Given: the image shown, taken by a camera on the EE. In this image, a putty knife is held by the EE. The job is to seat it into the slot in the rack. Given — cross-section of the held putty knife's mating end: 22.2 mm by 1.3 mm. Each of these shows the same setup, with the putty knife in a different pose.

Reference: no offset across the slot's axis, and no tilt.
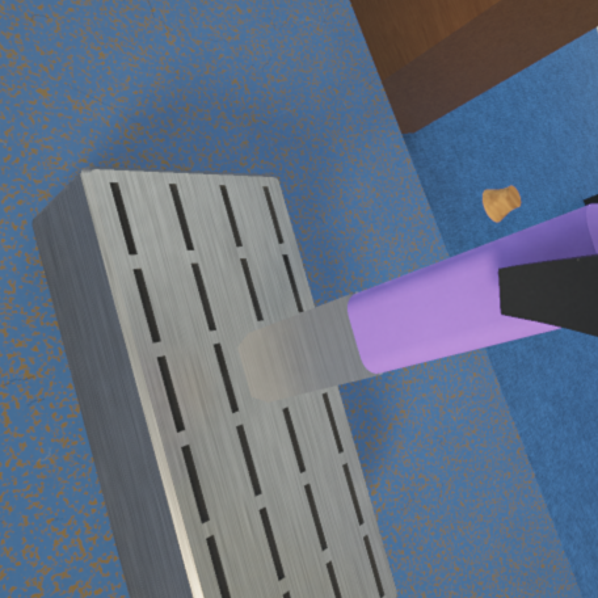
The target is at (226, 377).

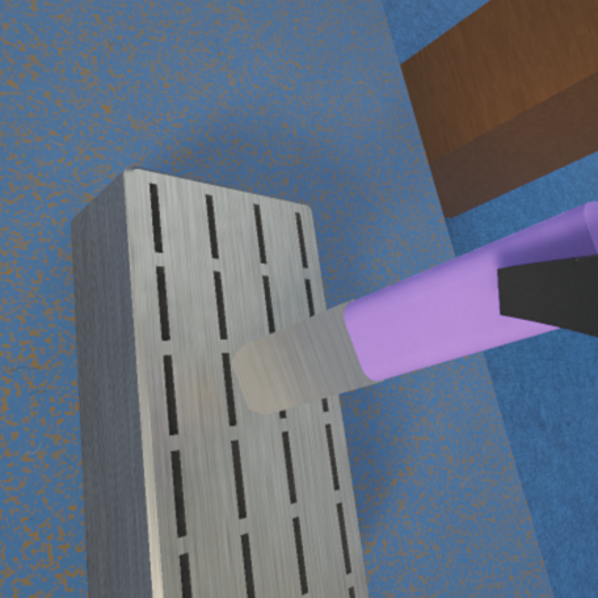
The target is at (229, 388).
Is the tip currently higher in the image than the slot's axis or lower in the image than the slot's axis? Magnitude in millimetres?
0 mm
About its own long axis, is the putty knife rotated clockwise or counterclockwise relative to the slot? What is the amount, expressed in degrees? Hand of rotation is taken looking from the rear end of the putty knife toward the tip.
14° counterclockwise
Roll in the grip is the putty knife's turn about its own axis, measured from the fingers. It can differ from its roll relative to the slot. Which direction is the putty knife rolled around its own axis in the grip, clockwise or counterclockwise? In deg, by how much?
4° counterclockwise
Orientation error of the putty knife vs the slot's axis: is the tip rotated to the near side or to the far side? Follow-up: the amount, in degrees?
1° to the near side

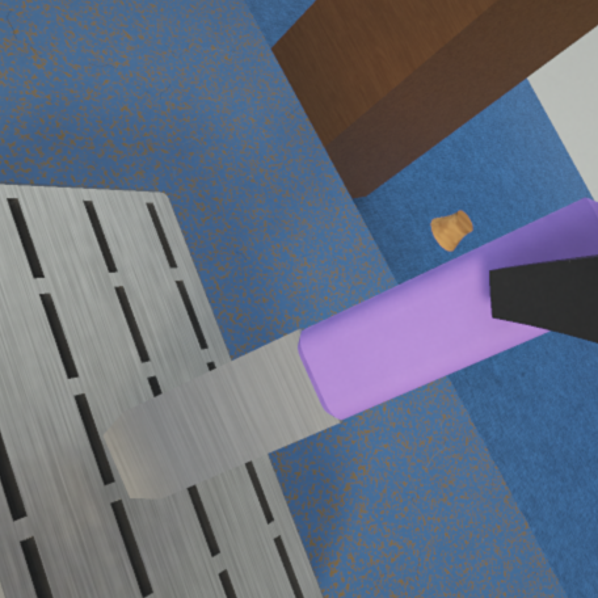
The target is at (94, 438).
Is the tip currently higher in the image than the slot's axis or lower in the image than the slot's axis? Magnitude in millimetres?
9 mm lower
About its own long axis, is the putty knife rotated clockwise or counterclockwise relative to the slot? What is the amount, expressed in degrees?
6° counterclockwise
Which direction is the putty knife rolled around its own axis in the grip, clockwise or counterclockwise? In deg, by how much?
6° counterclockwise
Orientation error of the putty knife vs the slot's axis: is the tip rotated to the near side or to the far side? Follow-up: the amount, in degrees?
19° to the near side

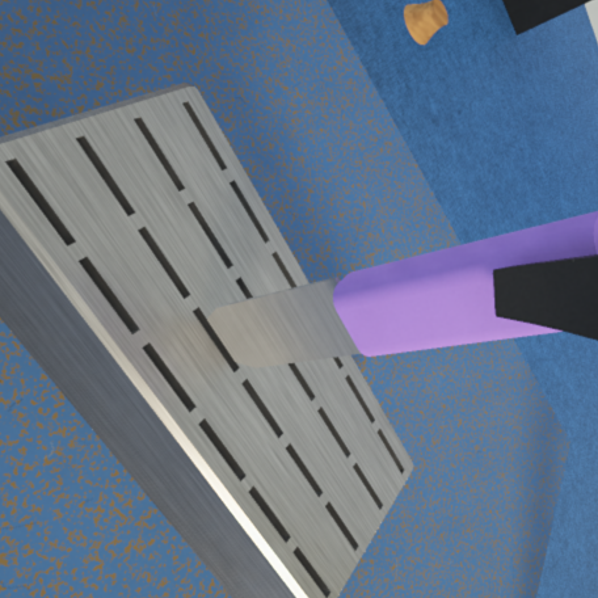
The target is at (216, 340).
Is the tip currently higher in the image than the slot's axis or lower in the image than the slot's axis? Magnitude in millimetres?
0 mm
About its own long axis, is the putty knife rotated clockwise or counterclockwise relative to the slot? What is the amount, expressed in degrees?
0°
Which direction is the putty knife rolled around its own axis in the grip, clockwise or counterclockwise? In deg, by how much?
24° counterclockwise
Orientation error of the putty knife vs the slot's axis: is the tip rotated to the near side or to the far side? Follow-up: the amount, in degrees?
0°
